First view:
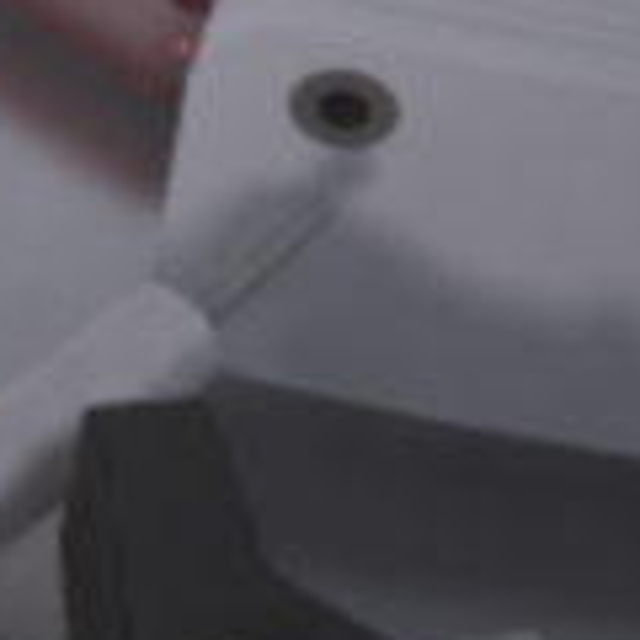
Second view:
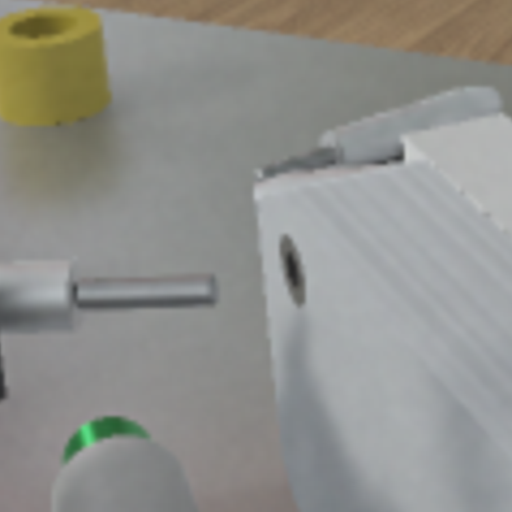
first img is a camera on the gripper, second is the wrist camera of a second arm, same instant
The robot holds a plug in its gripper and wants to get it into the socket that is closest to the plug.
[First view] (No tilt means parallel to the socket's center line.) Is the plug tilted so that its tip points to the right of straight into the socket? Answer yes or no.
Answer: yes
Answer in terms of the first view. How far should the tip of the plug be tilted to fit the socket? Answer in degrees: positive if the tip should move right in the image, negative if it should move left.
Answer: -26°
